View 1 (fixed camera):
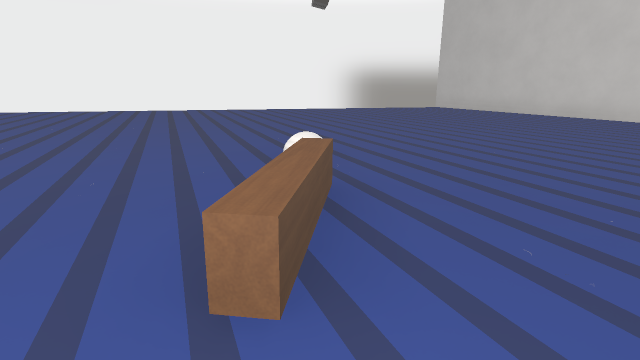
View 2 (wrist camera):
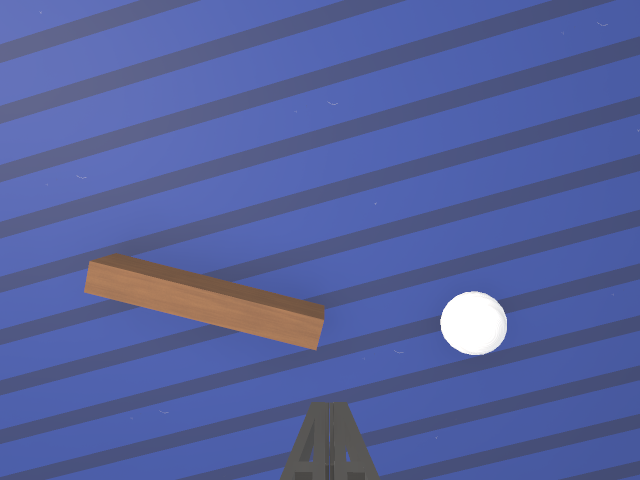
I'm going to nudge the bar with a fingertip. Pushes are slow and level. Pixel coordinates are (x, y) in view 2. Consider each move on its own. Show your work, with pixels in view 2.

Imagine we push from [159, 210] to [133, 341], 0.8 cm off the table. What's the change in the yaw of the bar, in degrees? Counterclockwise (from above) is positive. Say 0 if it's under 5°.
Center of mass: [211, 299]
Looking along the push, its line passes 4.2 cm right of the center of mass.
Pushing on the right turns it counterclockwise.
Answer: 42

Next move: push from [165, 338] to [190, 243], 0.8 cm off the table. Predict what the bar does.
Center of mass: [211, 299]
Looking along the push, its line passes 2.1 cm left of the center of mass.
Pushing on the left turns it clockwise.
Answer: It slides, and turns clockwise by about 35° (seen from above).

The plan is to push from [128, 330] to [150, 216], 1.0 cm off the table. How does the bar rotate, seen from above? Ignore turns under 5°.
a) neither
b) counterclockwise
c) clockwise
Center of mass: [211, 299]
Looking along the push, its line passes 4.5 cm left of the center of mass.
Pushing on the left turns it clockwise.
Answer: c

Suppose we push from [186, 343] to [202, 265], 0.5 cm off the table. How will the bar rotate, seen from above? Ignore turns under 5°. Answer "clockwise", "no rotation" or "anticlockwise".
Center of mass: [211, 299]
Looking along the push, its line passes 1.1 cm left of the center of mass.
Pushing on the left turns it clockwise.
Answer: clockwise

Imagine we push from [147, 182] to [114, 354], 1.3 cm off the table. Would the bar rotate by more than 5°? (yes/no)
Center of mass: [211, 299]
Looking along the push, its line passes 5.0 cm right of the center of mass.
Pushing on the right turns it counterclockwise.
Answer: yes
